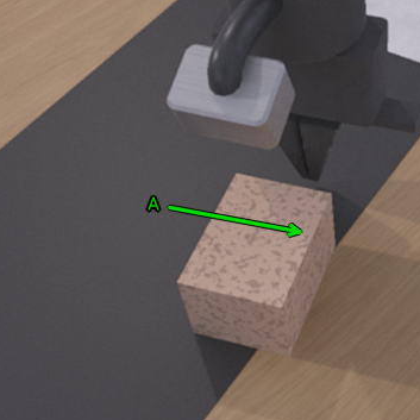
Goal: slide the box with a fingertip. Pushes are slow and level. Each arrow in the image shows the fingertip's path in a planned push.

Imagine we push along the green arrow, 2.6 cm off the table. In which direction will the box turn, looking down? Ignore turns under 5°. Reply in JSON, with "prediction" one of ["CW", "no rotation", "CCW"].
{"prediction": "CW"}
